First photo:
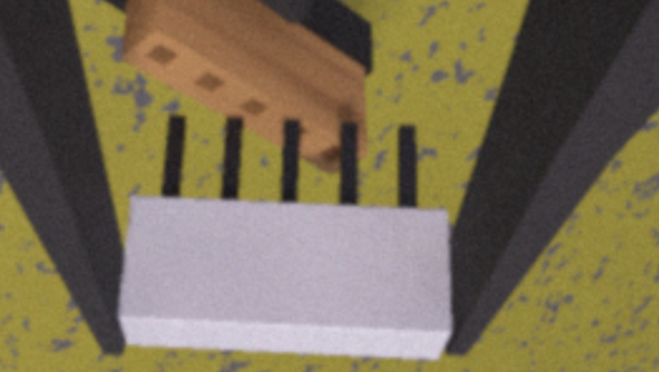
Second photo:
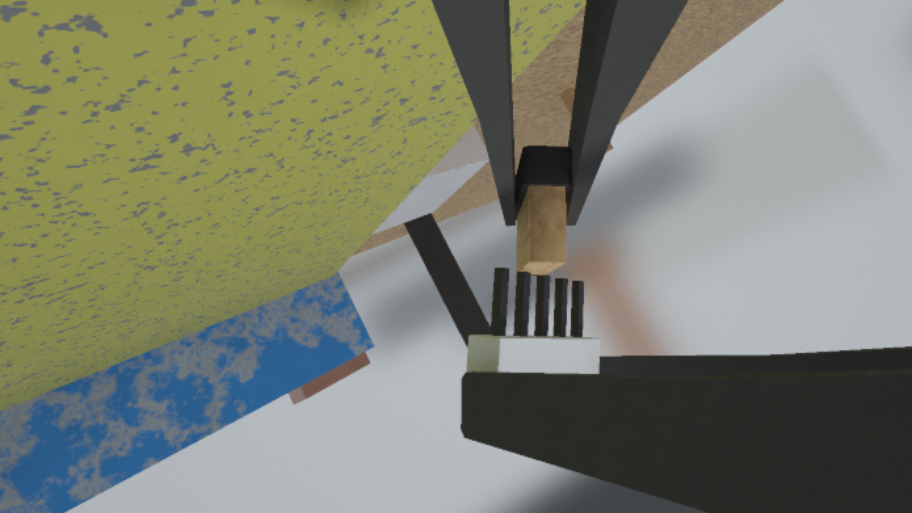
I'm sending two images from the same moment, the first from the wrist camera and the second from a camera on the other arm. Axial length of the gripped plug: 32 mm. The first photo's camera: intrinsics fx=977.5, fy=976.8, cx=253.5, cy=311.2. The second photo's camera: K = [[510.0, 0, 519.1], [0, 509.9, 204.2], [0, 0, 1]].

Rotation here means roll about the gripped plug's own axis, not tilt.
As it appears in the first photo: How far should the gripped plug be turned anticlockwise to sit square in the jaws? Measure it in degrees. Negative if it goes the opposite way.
0
